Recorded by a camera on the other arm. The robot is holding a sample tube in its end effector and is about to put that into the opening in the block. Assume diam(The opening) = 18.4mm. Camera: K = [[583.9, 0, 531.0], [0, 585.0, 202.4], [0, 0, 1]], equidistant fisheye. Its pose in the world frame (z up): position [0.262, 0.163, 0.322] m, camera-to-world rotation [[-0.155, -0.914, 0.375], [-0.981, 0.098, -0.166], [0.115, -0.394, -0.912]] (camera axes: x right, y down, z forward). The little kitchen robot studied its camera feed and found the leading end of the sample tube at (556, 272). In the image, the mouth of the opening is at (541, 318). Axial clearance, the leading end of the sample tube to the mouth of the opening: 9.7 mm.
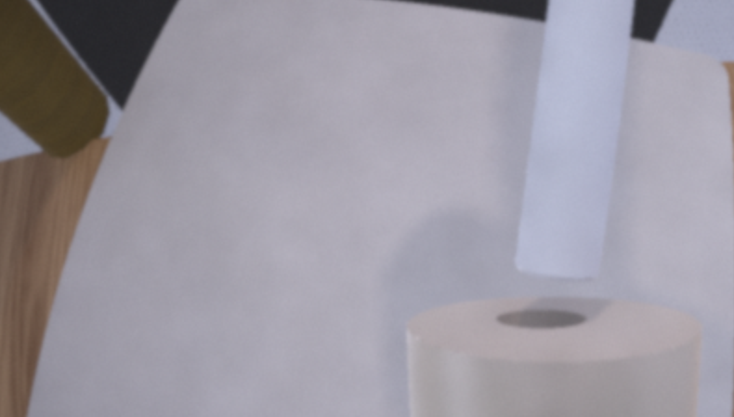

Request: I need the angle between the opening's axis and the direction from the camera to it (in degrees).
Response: 78.1

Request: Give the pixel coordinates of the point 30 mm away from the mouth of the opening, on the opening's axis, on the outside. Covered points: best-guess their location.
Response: (542, 169)

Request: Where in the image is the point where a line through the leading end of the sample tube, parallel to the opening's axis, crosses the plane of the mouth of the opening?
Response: (555, 321)

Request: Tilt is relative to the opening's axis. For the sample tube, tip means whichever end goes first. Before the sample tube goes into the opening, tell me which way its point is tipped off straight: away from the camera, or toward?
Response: Away

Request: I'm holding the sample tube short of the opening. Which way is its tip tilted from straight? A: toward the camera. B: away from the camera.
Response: B

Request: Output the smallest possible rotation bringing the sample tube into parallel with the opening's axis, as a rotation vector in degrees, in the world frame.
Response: [-2, 5, 6]

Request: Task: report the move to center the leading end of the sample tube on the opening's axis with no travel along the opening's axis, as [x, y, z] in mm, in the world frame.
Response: [1.7, 2.2, -3.2]

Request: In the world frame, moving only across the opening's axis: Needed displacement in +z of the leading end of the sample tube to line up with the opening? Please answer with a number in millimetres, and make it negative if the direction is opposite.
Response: -3

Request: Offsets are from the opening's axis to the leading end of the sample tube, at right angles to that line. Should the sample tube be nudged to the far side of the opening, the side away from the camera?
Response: Yes

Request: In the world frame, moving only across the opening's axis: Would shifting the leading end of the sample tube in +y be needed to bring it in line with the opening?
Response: Yes

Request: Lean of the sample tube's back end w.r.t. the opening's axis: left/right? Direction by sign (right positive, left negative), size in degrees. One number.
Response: 7.4

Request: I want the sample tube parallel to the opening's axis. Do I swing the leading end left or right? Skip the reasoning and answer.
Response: Right

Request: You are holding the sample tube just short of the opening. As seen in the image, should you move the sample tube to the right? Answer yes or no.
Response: No

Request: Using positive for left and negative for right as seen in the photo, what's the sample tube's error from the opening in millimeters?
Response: -3 mm
